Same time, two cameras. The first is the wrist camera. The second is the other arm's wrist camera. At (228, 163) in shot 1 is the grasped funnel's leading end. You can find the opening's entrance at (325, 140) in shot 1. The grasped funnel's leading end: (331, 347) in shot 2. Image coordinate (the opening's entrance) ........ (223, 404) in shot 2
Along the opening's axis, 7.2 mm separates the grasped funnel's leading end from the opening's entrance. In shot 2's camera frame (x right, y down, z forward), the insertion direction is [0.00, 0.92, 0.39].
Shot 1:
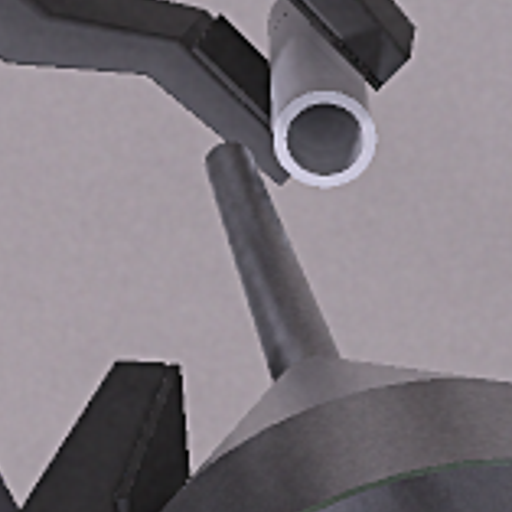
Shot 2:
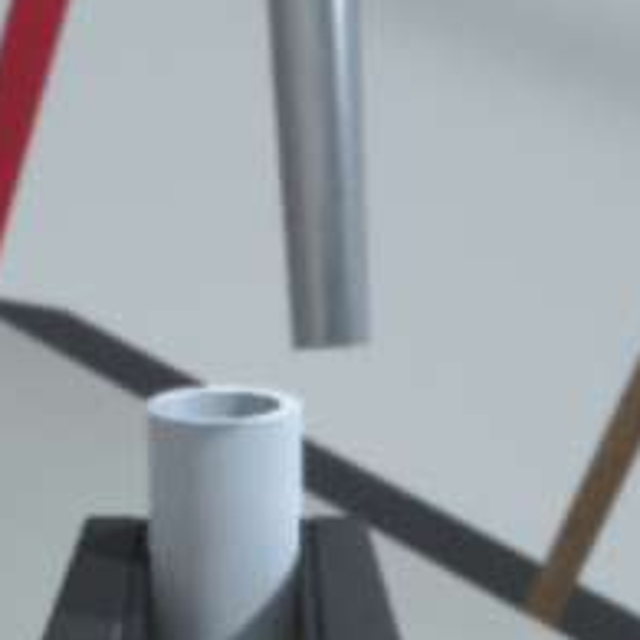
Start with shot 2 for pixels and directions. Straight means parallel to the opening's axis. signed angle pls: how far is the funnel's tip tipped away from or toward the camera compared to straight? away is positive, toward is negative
-12°
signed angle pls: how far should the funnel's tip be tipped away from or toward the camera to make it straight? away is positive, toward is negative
+12°
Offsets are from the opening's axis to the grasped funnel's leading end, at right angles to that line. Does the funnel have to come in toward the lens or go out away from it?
out
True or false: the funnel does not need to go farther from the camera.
False
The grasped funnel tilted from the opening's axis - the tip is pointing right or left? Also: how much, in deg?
4 degrees right
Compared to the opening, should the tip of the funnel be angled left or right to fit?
Left.
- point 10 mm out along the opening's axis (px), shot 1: (328, 171)
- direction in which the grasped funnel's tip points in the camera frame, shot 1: [-0.31, -0.67, 0.67]
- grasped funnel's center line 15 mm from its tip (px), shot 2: (321, 163)
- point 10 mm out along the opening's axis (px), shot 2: (222, 296)
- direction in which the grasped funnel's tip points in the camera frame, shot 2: [0.06, 0.98, 0.19]
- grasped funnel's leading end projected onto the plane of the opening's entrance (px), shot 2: (329, 430)
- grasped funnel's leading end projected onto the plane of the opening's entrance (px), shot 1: (229, 141)
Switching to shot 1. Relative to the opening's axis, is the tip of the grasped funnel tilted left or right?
left
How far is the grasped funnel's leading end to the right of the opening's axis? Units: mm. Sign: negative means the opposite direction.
-13.5
